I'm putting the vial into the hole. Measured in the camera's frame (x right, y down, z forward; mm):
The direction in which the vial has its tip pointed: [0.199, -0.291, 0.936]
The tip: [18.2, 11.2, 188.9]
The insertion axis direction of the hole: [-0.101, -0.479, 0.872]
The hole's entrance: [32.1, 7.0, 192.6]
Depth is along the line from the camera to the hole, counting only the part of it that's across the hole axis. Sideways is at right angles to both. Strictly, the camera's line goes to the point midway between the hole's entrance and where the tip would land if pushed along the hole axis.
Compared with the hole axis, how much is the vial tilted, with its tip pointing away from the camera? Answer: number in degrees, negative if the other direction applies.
17
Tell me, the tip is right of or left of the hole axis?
left
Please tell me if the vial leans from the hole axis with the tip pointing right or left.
right
